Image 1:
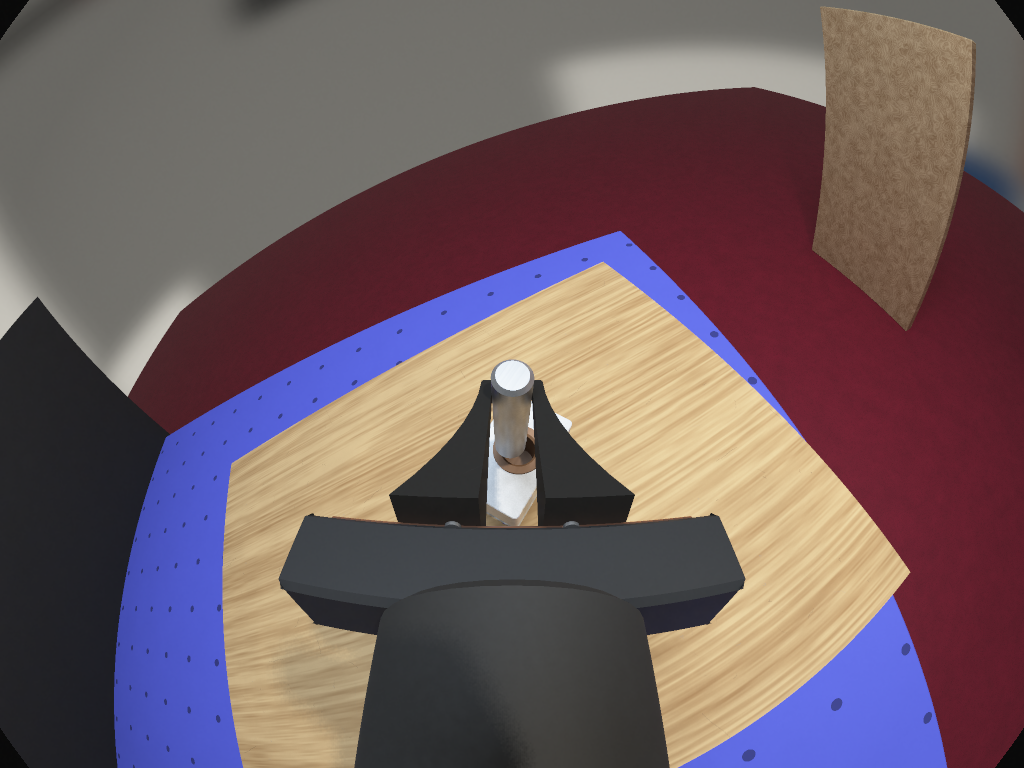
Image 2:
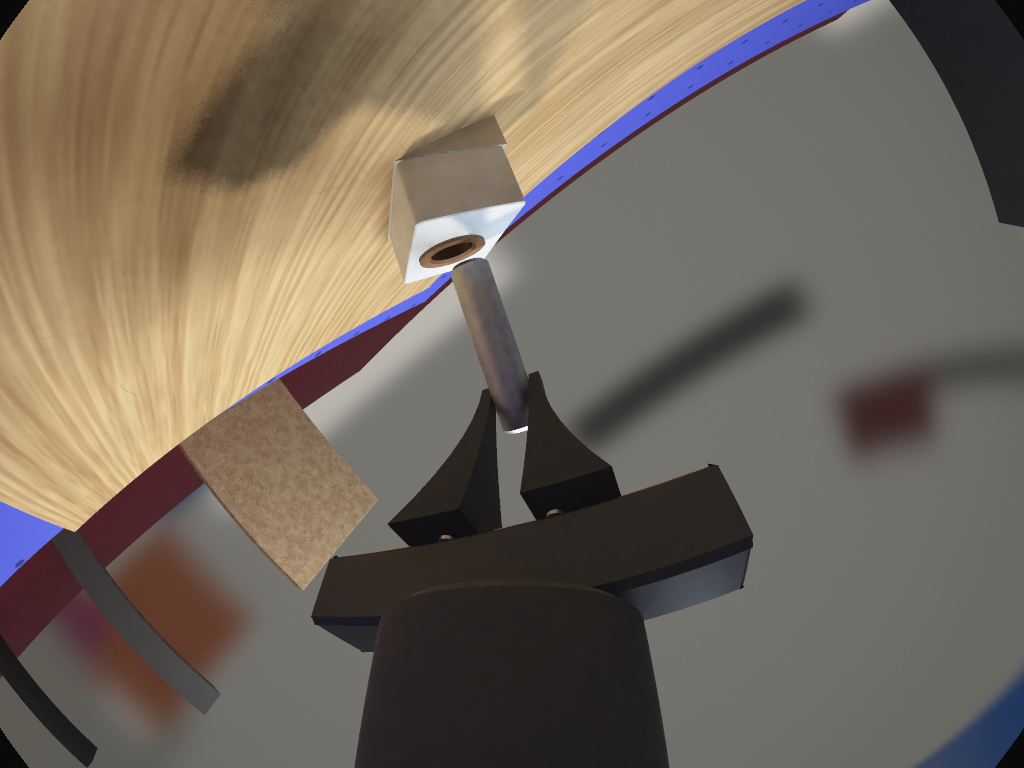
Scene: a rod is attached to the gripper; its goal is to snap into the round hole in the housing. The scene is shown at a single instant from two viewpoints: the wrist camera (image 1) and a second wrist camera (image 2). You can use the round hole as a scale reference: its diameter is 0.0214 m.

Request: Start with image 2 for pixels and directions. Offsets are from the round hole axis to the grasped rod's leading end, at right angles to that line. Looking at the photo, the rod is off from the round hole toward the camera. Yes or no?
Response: Yes

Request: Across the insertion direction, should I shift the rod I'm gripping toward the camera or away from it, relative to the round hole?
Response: I should shift it away from the camera.
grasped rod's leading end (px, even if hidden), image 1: (510, 444)
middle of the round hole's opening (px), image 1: (518, 448)
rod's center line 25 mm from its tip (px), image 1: (510, 429)
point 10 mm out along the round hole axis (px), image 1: (519, 443)
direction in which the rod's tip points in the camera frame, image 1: [-0.02, 0.50, 0.86]
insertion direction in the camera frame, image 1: [0.00, 0.51, 0.86]
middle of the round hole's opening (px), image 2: (452, 253)
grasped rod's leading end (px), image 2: (468, 264)
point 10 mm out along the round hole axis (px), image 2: (459, 271)
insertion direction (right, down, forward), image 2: [-0.34, -0.94, -0.06]
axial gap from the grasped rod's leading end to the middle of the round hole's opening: 8.3 mm
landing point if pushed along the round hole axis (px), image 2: (462, 249)
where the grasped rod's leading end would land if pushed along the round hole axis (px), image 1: (510, 449)

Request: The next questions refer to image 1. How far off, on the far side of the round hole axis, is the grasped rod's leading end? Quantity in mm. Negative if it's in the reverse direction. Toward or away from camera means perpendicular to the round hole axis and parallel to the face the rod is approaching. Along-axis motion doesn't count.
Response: -0.7
